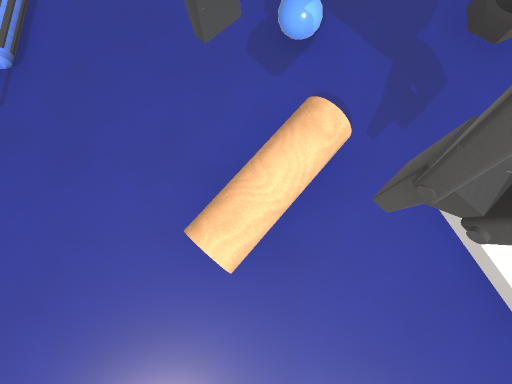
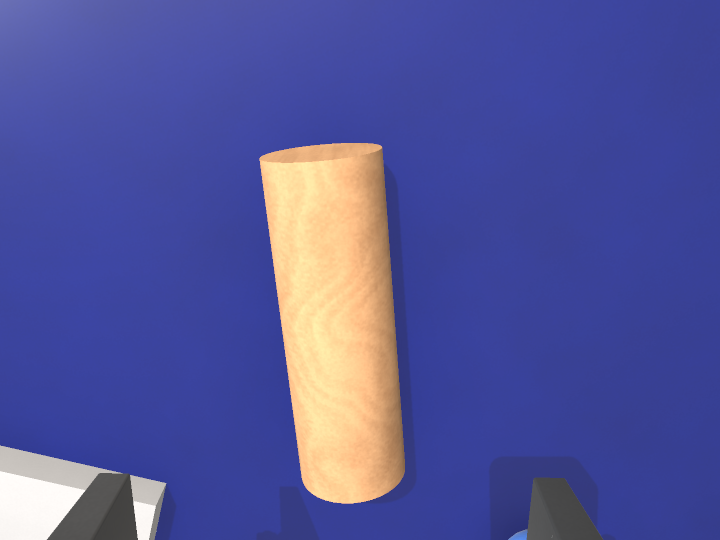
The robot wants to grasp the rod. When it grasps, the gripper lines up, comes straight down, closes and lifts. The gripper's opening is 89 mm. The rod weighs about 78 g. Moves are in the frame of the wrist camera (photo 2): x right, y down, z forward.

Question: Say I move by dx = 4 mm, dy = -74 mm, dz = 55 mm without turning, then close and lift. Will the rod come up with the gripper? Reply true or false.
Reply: true

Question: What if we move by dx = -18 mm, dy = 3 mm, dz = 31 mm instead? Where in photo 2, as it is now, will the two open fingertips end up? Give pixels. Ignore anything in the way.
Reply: (108, 480) and (434, 484)

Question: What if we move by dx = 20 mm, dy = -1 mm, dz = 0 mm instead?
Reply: (223, 505) and (618, 509)

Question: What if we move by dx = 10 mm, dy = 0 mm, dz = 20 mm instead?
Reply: (200, 481) and (545, 484)

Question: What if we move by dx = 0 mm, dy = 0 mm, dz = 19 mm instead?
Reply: (160, 483) and (509, 486)

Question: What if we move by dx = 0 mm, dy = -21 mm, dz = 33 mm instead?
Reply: (177, 389) and (498, 392)

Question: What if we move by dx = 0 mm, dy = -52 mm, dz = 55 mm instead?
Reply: (196, 278) and (482, 281)

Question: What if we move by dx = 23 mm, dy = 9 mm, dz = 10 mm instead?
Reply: (243, 531) and (612, 534)
